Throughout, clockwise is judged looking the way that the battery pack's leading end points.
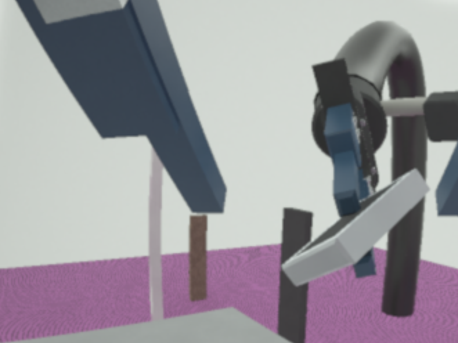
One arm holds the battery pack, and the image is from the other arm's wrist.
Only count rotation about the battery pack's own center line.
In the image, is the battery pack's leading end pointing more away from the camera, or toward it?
Toward

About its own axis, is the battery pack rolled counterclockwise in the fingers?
No
